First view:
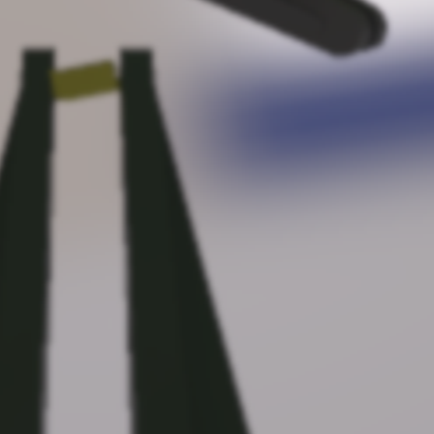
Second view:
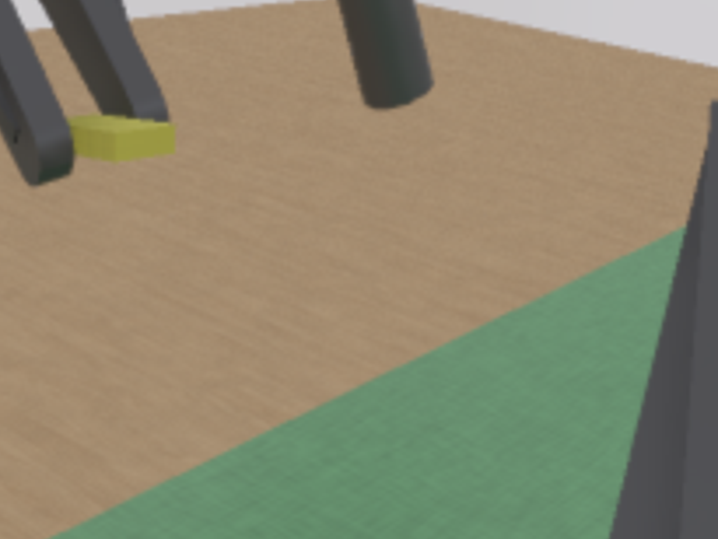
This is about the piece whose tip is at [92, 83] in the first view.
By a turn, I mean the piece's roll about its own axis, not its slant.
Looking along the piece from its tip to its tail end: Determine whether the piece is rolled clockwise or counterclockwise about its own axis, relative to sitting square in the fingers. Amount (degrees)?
Clockwise, 10.7°
